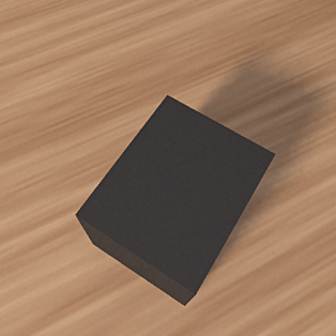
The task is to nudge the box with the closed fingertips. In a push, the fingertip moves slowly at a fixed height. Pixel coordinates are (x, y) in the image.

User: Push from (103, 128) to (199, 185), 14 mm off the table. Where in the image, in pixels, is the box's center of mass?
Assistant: (176, 203)

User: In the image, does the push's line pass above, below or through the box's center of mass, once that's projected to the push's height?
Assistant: Above it

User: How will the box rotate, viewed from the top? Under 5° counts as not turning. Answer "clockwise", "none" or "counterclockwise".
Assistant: clockwise
